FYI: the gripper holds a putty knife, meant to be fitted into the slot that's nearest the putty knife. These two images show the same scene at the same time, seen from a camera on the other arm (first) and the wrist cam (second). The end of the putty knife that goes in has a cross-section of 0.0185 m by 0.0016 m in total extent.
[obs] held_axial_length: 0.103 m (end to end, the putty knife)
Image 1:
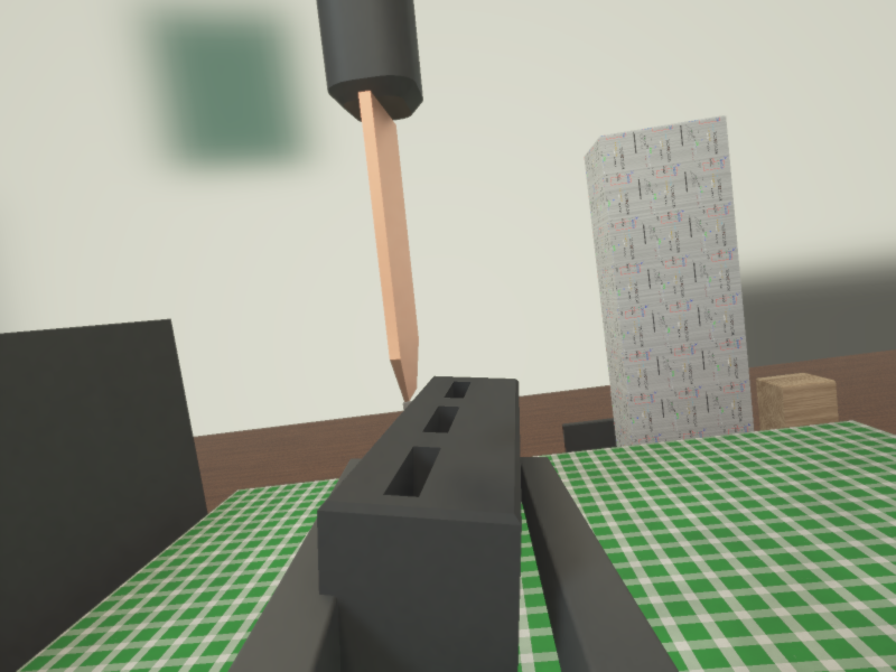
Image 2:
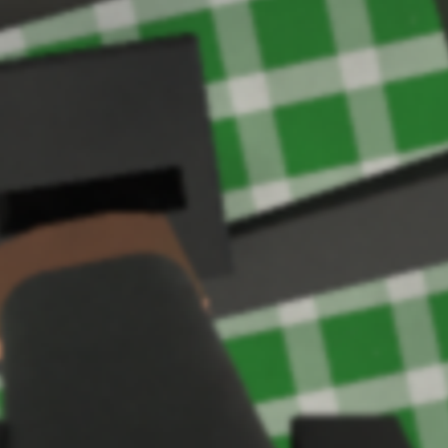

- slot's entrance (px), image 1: (415, 468)
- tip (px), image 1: (410, 394)
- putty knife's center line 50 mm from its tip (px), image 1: (375, 76)
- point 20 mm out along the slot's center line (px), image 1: (415, 349)
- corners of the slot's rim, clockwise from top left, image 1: (413, 446), (441, 447), (418, 497), (382, 494)
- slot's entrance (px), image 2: (89, 201)
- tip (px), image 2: (75, 224)
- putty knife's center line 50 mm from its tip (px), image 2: (105, 344)
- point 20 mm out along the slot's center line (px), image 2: (87, 220)
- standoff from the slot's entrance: 12.1 mm
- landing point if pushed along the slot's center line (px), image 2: (77, 213)
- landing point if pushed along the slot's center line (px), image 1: (411, 464)
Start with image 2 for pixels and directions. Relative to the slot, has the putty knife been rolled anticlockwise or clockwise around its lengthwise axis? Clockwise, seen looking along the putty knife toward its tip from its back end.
anticlockwise
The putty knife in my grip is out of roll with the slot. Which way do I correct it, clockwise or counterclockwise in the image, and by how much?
Clockwise, by 2.2°.
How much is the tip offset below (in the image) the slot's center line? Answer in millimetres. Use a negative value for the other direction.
1.3
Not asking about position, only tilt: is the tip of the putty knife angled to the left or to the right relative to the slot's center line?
left
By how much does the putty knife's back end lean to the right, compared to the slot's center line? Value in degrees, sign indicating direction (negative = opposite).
3.9
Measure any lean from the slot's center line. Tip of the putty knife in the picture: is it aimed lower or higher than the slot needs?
higher
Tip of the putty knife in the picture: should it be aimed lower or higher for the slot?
lower
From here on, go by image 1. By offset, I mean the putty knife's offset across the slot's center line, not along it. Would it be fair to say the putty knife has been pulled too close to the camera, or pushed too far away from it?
pushed
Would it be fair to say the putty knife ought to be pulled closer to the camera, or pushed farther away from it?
pulled
